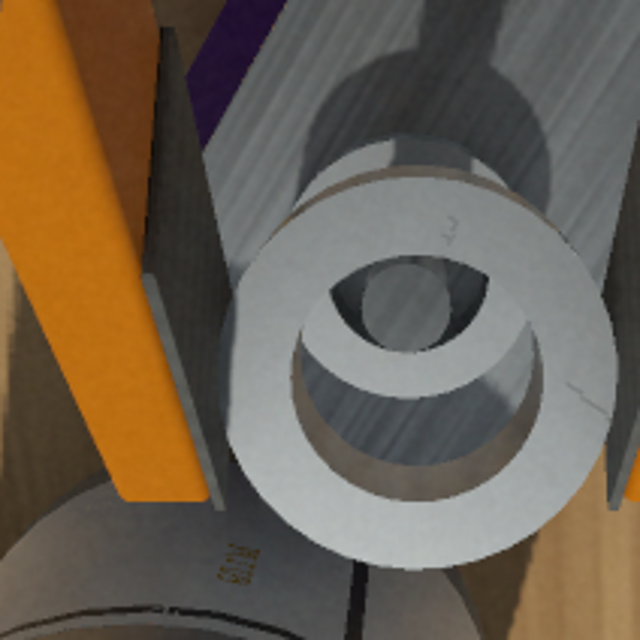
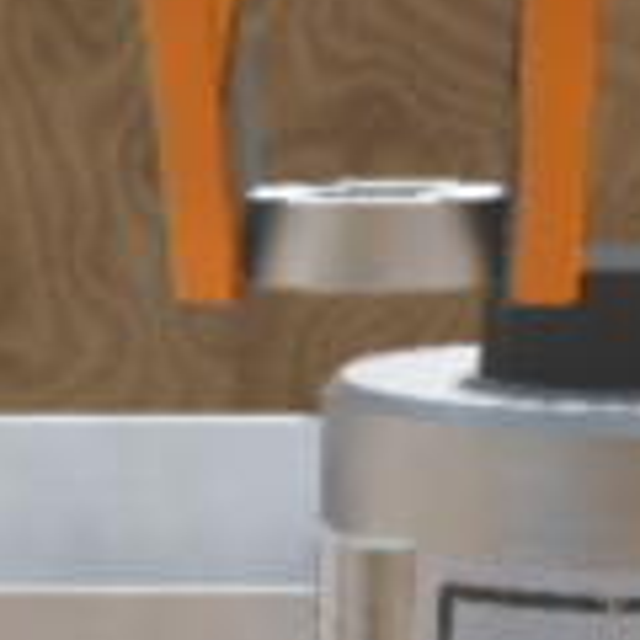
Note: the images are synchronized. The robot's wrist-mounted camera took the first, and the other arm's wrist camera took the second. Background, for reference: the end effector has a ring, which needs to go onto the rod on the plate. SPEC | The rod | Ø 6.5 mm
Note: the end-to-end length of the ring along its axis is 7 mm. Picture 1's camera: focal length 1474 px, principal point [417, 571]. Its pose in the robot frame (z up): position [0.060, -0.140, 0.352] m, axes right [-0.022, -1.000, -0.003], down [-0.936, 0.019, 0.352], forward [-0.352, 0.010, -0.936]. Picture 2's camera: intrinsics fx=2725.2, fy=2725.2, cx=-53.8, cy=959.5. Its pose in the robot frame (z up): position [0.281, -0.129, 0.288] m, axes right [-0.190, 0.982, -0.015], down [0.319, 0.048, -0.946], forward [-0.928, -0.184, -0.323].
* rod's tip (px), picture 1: [406, 308]
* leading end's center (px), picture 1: [417, 354]
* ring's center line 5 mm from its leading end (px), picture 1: [417, 373]
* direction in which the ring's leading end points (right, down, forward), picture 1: [0.00, -0.35, 0.94]
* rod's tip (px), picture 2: [377, 542]
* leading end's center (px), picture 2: [375, 279]
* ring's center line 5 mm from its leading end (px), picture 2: [377, 218]
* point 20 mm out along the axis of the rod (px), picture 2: [385, 308]
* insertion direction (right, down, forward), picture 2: [0.01, 0.95, 0.32]
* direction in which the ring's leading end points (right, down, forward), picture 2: [0.02, 0.95, 0.32]
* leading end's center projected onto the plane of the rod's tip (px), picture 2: [366, 545]
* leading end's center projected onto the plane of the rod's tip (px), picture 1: [417, 288]

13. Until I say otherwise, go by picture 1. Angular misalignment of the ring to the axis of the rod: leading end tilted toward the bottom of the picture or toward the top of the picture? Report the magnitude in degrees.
0°

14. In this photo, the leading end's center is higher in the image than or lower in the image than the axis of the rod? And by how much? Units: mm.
higher, 1.5 mm
